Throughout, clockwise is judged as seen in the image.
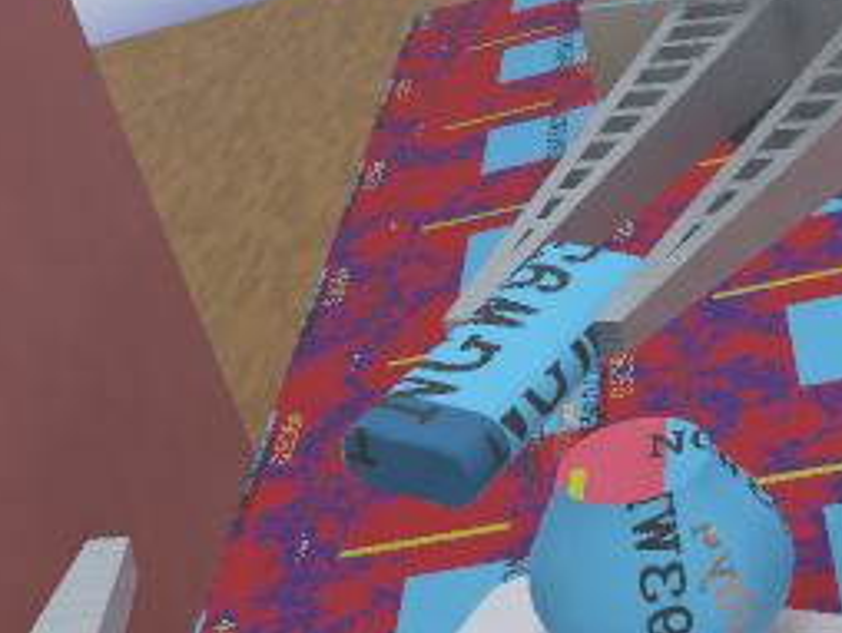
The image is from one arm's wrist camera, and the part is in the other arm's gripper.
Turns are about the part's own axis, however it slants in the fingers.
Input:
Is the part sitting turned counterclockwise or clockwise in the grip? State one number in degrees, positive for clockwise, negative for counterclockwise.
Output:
11
